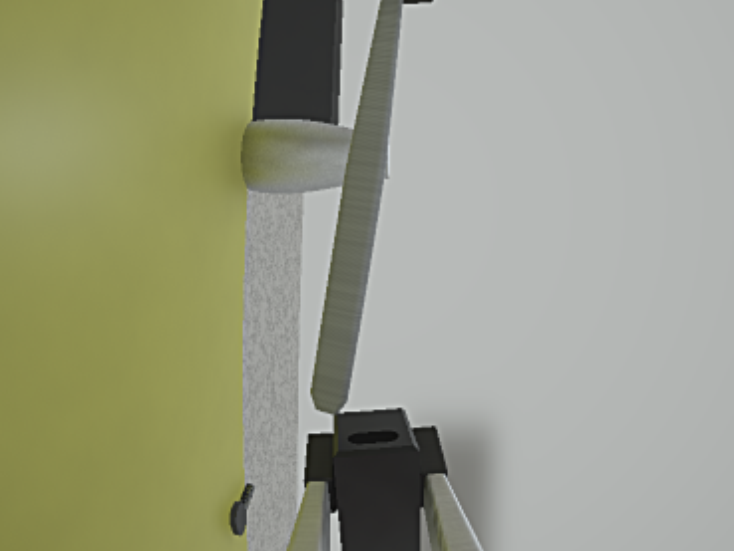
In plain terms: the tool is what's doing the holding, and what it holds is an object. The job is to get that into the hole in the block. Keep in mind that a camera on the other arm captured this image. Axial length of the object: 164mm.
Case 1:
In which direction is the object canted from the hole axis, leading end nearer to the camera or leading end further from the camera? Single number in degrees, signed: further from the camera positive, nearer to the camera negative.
+1
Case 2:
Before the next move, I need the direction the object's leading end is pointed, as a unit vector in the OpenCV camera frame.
[-0.16, 0.99, -0.02]
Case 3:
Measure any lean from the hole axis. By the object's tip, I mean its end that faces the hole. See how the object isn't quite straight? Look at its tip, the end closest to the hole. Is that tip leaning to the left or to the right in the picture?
Left
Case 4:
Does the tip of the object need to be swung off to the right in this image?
Yes.
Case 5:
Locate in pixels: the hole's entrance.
[373, 437]
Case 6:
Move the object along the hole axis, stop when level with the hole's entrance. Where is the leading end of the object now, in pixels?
[327, 428]
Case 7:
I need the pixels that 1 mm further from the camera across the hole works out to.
1.7
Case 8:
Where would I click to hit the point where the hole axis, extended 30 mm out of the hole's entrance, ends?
[366, 320]
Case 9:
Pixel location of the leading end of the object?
[326, 411]
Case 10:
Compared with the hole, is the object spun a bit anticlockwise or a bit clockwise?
clockwise
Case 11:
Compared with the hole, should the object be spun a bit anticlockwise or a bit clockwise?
anticlockwise
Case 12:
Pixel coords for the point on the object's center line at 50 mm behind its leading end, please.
[357, 217]
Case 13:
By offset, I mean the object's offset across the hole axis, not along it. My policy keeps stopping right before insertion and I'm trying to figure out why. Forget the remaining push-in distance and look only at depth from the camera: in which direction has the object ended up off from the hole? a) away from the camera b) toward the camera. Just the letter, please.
a
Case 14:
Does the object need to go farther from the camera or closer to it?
Closer to the camera, by 7.0 mm.
